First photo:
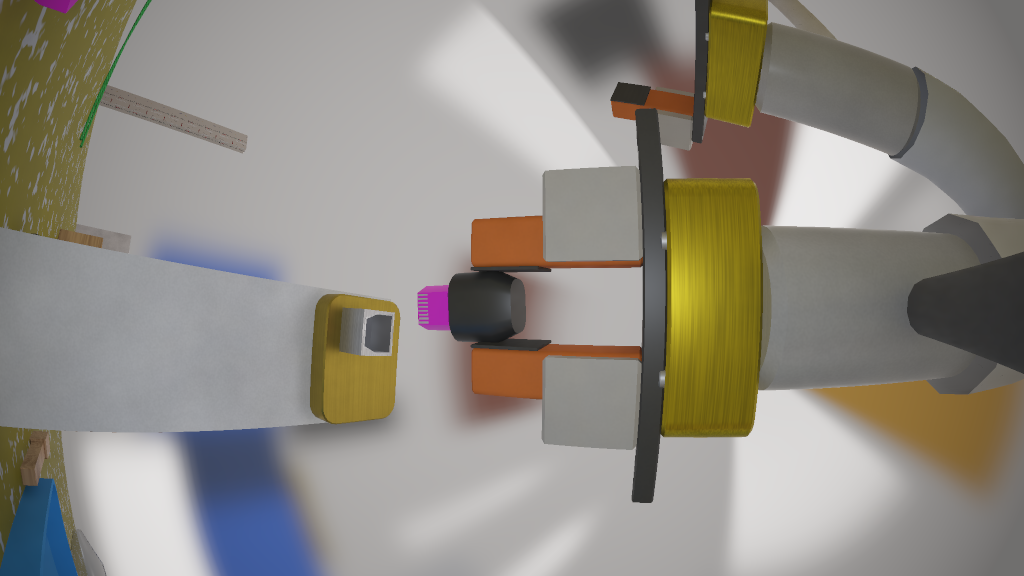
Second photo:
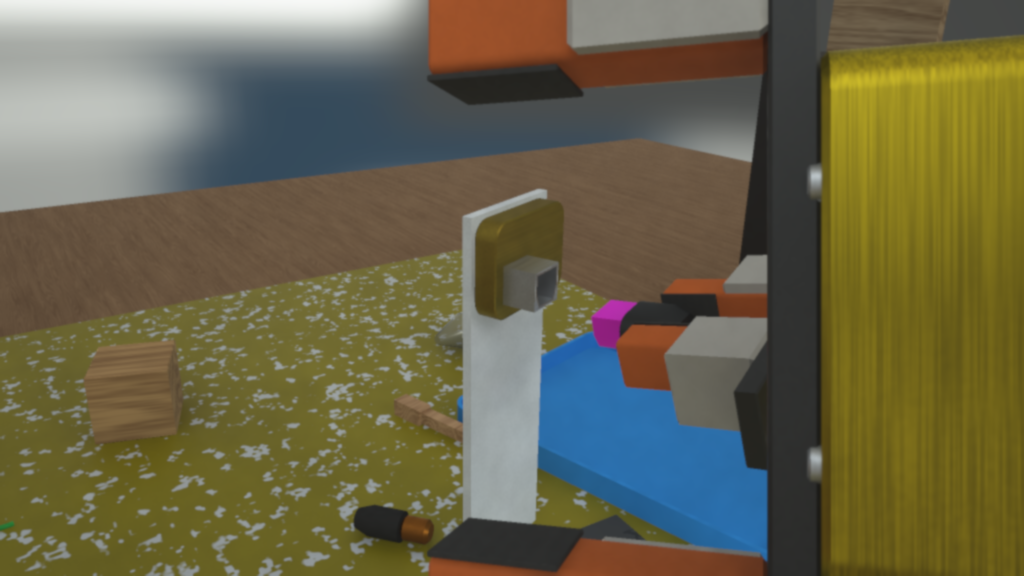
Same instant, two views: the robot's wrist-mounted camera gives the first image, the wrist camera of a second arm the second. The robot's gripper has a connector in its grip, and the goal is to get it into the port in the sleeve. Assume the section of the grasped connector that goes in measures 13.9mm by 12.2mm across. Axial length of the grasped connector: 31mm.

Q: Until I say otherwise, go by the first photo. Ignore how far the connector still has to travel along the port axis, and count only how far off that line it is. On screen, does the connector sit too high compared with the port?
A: Yes
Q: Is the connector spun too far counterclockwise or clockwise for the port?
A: Counterclockwise
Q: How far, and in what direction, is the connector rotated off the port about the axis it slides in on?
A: 8 degrees counterclockwise
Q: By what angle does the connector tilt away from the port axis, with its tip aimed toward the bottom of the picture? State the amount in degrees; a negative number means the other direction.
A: +3
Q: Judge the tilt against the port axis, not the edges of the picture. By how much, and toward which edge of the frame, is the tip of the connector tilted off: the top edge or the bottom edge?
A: 3° toward the bottom edge
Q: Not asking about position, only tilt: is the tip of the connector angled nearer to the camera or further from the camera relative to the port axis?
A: Nearer
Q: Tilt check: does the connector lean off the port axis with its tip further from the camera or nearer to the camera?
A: Nearer
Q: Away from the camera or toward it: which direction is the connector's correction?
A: Away from the camera.
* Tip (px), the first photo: (428, 308)
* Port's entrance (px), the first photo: (378, 333)
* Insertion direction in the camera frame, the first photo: [-0.86, 0.00, 0.51]
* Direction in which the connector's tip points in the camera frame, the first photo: [-0.92, 0.04, 0.38]
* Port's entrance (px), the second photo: (546, 286)
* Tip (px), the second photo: (603, 324)
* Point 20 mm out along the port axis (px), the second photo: (594, 298)
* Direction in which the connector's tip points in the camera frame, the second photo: [-0.80, -0.08, 0.60]
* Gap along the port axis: 28.7 mm
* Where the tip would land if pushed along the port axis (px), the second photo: (532, 306)
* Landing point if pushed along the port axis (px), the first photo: (371, 305)
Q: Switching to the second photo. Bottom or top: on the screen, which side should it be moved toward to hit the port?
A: top
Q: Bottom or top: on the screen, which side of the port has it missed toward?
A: bottom
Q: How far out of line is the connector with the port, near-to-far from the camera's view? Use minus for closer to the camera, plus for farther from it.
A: -7.3 mm
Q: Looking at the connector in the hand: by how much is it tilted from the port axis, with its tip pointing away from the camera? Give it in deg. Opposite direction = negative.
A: +7
